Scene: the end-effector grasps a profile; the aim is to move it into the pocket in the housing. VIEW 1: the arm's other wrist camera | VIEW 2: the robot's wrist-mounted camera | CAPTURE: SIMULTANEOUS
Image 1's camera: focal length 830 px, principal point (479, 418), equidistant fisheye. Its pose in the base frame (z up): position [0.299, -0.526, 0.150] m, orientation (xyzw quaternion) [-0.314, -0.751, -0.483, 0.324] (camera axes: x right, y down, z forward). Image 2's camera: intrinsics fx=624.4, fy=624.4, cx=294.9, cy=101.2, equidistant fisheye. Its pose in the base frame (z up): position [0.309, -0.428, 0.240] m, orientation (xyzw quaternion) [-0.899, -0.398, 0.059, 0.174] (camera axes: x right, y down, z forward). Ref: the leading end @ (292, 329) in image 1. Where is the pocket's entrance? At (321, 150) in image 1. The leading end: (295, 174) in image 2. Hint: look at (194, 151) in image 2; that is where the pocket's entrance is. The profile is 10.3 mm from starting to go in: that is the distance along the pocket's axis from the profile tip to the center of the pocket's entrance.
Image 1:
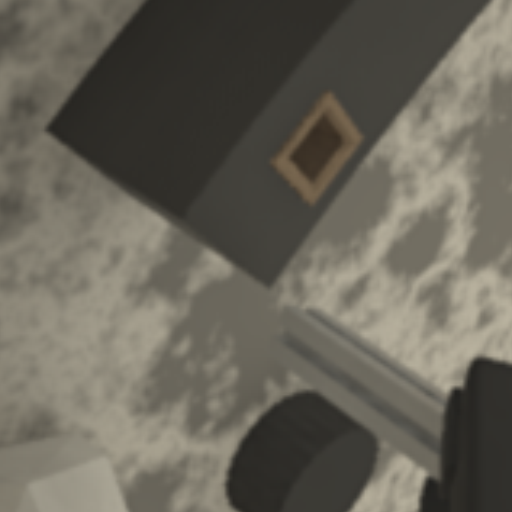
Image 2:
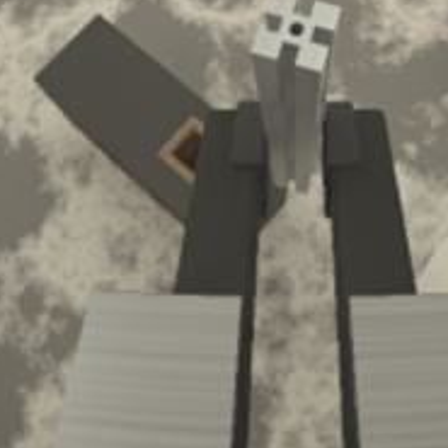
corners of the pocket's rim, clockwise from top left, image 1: (327, 113), (349, 143), (315, 187), (291, 159)
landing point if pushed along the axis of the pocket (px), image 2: (294, 182)
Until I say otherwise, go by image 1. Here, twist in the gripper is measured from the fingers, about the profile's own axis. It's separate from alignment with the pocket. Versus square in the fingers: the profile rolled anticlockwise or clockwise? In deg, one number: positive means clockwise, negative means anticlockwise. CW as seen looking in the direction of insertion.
17
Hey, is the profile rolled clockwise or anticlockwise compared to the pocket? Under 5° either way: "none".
anticlockwise
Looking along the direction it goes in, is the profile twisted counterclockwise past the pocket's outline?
Yes.
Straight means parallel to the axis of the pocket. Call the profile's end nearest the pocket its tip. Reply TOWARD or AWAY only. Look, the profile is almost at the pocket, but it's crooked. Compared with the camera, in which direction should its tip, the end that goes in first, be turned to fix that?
TOWARD
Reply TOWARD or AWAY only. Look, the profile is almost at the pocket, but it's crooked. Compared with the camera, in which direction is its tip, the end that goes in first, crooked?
AWAY
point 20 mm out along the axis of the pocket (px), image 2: (186, 131)
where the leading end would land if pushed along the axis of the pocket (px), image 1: (257, 305)
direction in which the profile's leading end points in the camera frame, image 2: [0.00, 0.30, 0.95]
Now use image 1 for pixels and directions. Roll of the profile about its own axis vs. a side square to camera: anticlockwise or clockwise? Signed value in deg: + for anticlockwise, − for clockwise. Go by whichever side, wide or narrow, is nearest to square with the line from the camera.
22
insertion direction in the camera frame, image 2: [-0.03, 0.36, 0.93]
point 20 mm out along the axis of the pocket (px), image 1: (399, 191)
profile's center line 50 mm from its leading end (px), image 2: (296, 130)
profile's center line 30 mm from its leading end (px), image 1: (404, 408)
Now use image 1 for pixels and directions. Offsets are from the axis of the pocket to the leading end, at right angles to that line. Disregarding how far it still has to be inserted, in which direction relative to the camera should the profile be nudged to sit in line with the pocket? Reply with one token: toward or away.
toward
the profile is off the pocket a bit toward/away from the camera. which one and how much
away, 8.6 mm
